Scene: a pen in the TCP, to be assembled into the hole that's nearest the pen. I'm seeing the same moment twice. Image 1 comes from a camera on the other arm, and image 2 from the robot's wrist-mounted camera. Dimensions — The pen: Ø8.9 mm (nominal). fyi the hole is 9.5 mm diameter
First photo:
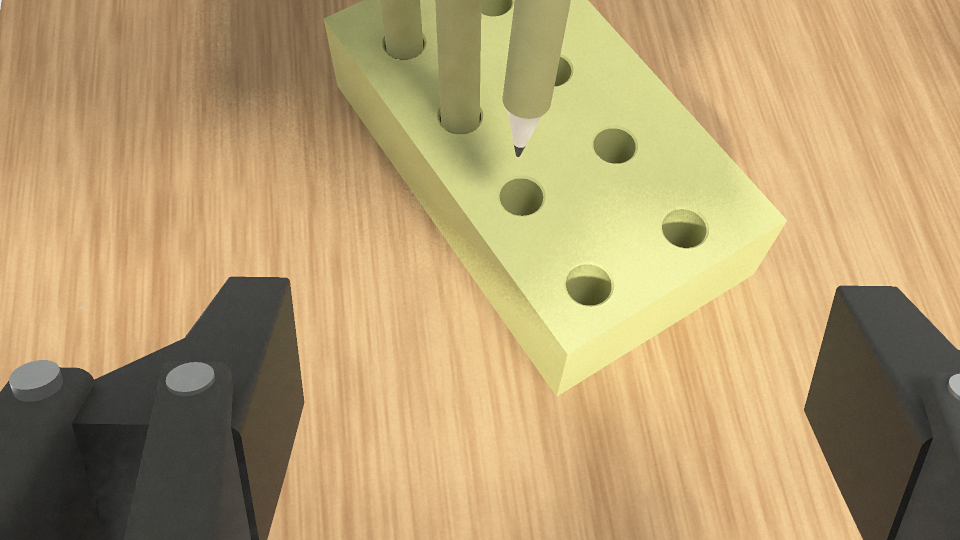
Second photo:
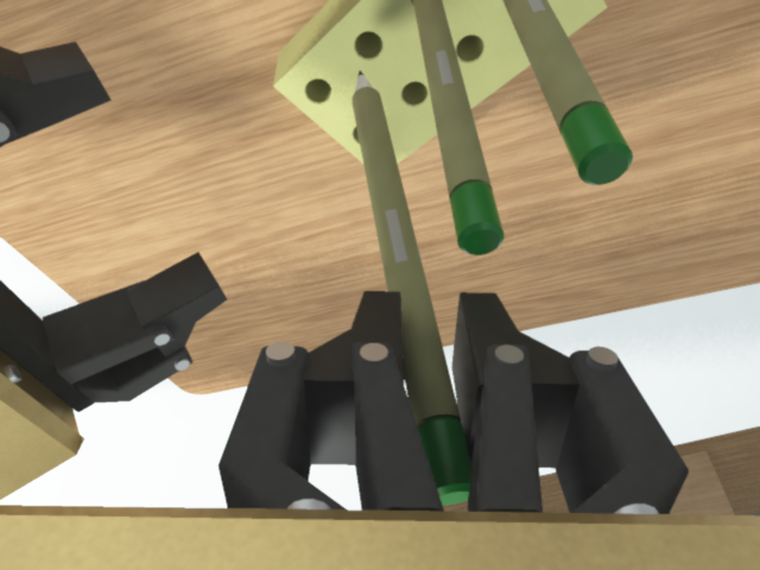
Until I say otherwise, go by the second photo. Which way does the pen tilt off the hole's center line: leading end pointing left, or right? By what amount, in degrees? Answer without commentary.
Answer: Left, 6 deg
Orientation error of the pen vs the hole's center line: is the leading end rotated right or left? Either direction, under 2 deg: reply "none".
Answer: Left
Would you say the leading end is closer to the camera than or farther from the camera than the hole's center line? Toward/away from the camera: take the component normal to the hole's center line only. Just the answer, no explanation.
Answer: Closer
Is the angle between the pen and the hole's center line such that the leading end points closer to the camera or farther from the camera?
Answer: Closer
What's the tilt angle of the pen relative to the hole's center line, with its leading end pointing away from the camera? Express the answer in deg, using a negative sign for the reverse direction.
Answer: -2
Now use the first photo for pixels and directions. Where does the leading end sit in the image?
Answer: [518, 155]
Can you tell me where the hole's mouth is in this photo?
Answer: [521, 195]
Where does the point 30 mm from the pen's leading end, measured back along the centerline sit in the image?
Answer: [536, 41]
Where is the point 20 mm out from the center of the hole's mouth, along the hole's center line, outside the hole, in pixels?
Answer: [526, 142]
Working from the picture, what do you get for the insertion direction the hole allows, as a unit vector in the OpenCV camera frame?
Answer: [-0.01, 0.45, 0.89]
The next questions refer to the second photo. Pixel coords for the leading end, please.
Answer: [360, 72]
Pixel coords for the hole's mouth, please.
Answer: [368, 45]
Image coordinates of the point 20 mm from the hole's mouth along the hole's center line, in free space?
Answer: [370, 75]
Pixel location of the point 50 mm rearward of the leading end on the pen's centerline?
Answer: [382, 174]
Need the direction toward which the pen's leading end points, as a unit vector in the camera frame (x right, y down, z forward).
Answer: [-0.14, -0.78, 0.61]
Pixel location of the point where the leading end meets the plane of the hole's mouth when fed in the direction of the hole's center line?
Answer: [359, 42]
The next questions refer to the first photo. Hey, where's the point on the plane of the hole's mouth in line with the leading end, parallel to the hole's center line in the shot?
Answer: [513, 207]
